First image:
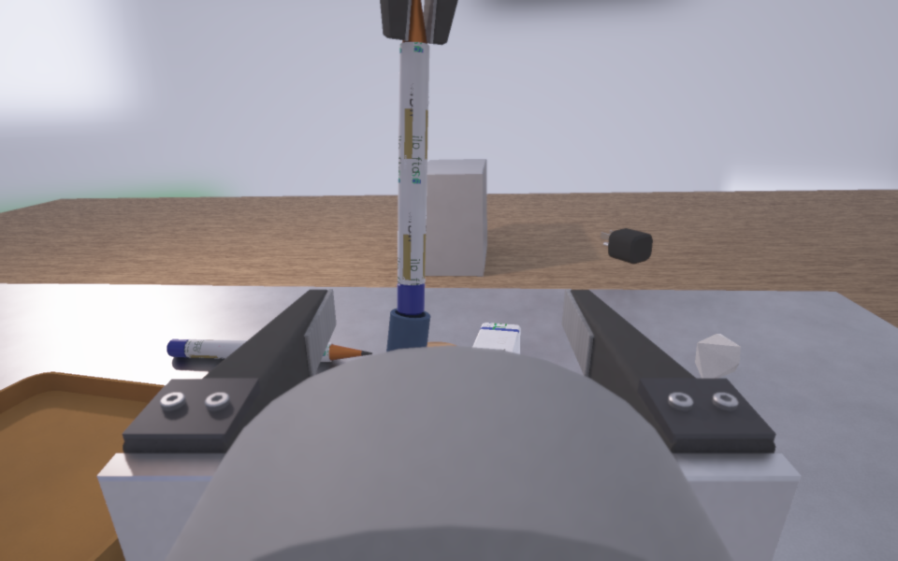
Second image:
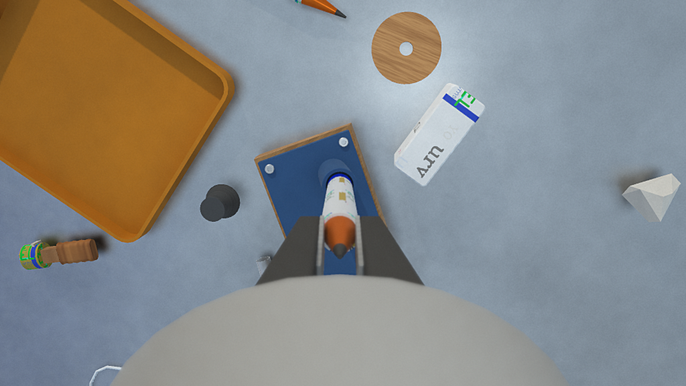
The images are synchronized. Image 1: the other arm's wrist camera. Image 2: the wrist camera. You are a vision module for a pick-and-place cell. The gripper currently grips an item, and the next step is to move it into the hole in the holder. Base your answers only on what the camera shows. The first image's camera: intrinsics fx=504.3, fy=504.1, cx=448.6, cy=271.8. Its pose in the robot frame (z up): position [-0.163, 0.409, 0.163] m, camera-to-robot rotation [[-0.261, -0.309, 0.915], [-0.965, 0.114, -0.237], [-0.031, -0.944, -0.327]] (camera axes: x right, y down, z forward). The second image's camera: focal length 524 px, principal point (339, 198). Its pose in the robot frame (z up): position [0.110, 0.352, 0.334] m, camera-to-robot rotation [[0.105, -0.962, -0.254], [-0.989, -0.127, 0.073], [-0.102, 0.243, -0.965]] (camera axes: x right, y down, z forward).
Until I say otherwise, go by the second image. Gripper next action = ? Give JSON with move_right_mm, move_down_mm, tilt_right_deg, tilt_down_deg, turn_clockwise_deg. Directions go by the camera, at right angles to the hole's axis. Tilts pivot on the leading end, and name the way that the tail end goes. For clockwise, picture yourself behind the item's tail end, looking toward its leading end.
{"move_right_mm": 0.0, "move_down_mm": 0.0, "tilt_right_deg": 5, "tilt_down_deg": 2, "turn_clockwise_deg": 0}
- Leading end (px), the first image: (410, 311)
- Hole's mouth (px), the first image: (410, 313)
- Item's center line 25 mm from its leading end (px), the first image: (411, 258)
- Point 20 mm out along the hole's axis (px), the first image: (415, 270)
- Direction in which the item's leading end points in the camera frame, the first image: [-0.03, 0.98, 0.21]
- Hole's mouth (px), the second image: (339, 185)
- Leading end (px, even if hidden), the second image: (339, 185)
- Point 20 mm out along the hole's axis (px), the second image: (343, 191)
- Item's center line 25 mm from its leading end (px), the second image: (339, 192)
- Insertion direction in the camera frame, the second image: [-0.09, -0.18, 0.98]
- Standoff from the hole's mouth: 0.6 mm
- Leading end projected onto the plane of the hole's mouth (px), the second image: (339, 185)
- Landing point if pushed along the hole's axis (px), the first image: (410, 313)
